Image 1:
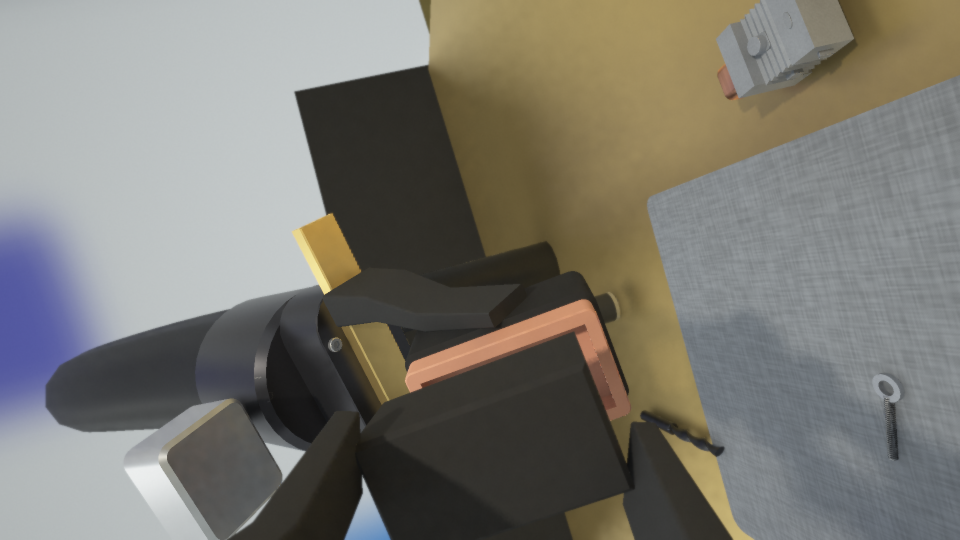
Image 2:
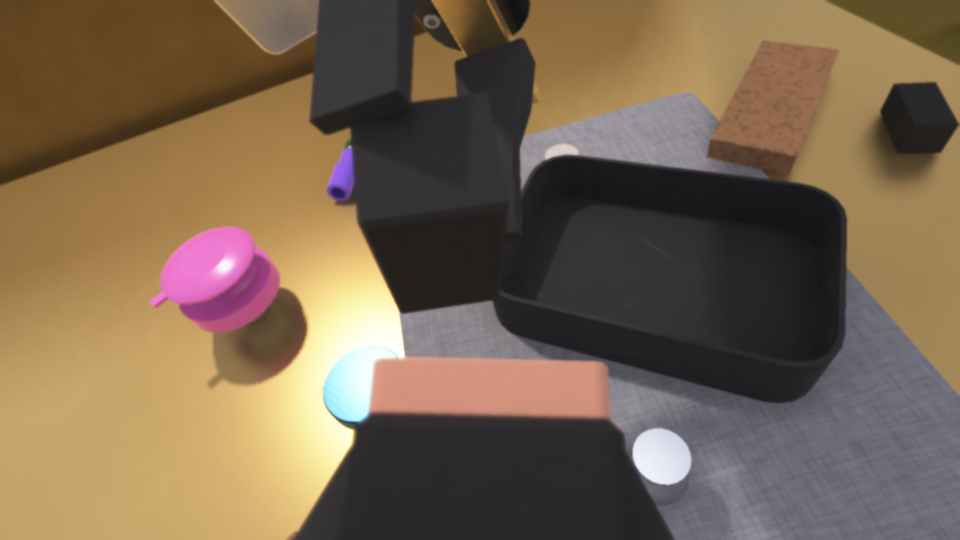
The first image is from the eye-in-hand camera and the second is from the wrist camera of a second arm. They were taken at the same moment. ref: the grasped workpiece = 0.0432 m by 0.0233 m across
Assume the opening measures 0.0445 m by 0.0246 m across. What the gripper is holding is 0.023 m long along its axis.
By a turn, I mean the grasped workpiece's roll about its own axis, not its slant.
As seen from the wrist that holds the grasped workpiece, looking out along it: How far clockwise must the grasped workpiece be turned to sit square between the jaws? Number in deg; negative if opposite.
24
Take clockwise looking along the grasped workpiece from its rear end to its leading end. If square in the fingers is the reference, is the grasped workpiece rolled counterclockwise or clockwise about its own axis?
Counterclockwise
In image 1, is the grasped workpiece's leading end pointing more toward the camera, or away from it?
Away
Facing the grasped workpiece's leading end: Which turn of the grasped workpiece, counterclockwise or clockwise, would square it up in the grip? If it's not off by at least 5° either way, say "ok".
Counterclockwise
